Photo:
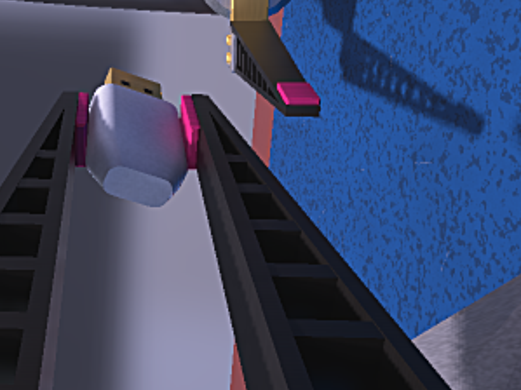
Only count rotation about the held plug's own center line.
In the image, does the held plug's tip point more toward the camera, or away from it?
Away
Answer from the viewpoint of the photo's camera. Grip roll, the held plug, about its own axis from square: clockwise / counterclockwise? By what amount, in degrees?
19° clockwise
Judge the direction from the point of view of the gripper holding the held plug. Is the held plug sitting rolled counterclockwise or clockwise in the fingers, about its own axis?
Clockwise
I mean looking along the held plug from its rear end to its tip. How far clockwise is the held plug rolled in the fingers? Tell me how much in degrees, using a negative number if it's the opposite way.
+19
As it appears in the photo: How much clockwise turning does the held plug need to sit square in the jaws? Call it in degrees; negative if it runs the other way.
-19
